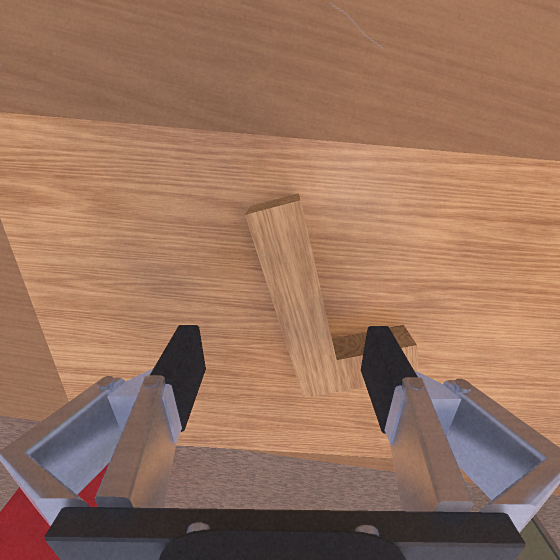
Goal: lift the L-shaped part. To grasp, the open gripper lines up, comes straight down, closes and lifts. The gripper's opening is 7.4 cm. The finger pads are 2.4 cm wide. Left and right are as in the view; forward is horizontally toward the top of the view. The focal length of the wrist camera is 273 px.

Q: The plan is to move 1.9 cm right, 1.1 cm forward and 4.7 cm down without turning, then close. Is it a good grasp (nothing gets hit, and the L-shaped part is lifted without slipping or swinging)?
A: Yes
